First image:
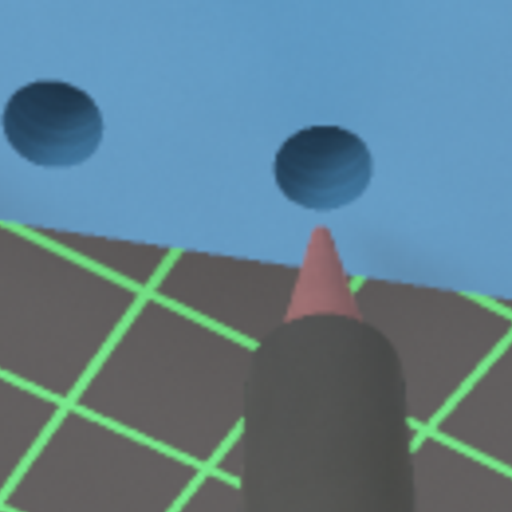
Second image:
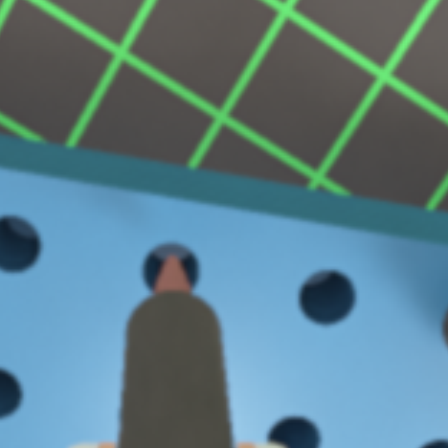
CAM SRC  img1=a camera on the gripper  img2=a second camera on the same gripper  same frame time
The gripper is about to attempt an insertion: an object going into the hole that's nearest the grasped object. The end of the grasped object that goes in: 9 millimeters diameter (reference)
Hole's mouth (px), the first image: [323, 168]
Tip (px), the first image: [321, 234]
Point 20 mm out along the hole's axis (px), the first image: [327, 293]
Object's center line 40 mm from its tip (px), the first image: [326, 476]
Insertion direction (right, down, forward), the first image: [0.00, -0.67, 0.75]
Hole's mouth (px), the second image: [171, 271]
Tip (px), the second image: [172, 261]
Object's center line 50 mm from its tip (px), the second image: [175, 422]
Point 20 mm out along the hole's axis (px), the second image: [170, 307]
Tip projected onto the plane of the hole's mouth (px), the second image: [172, 251]
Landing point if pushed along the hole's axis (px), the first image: [320, 197]

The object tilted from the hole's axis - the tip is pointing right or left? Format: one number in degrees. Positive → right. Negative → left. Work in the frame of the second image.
-1

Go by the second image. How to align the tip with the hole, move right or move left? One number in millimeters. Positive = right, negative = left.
-0.2

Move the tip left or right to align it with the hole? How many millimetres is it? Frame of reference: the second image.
Left, 0.2 mm

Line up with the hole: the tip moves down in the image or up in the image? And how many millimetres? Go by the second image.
Down, 3.3 mm

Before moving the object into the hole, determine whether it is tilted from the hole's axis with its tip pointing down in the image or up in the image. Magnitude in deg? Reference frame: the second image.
Up, 7 deg

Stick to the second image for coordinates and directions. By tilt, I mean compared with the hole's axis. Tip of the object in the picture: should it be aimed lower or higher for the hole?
lower
